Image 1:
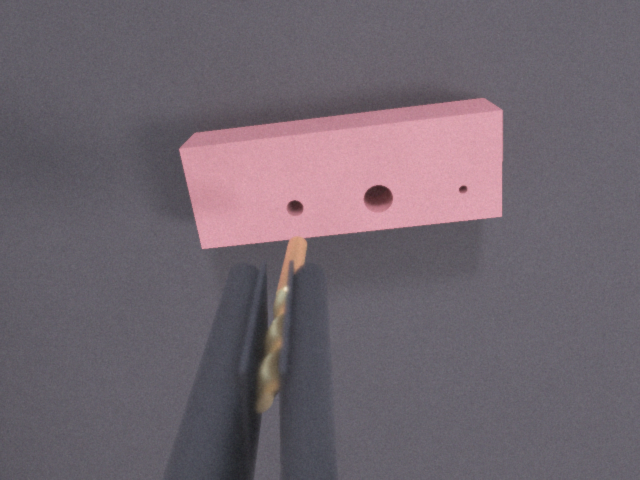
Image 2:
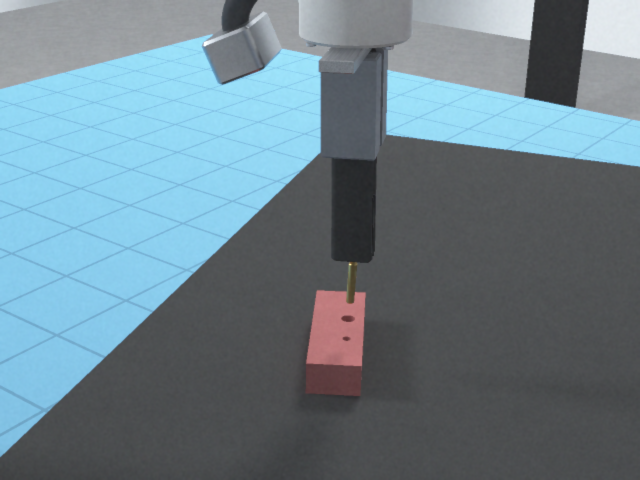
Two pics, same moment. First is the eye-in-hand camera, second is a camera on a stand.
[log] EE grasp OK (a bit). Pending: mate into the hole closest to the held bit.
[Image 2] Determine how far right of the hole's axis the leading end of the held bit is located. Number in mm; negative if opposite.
1.2
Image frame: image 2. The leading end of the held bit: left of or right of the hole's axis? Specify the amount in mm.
Right, 1.2 mm
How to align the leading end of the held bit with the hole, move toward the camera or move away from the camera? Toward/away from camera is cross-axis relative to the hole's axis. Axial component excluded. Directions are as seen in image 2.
Toward
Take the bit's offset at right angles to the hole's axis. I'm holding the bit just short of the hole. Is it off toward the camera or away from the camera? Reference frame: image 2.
It's off away from the camera.
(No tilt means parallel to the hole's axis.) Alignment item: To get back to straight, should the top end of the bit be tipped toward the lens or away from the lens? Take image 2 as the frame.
The top end should be tipped 3° away from the lens.
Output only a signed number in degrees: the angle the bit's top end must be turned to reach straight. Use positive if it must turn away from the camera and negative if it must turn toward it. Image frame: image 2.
3
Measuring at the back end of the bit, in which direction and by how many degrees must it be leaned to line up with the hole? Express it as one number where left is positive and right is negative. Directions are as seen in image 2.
+2°
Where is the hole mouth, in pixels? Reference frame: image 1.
[295, 208]
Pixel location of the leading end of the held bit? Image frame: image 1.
[297, 243]
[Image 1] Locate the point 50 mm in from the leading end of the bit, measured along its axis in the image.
[269, 379]
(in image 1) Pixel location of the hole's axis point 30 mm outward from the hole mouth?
[287, 253]
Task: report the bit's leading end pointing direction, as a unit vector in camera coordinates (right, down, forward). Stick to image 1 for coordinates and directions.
[0.06, -0.44, 0.89]
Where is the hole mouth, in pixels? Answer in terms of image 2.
[346, 338]
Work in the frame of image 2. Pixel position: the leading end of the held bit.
[350, 302]
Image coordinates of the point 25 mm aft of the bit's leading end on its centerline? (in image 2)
[353, 262]
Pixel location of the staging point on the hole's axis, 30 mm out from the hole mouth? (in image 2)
[348, 291]
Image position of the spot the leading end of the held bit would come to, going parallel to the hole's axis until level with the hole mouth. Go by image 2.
[348, 337]
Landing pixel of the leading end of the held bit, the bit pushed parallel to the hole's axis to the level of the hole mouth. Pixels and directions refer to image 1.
[301, 211]
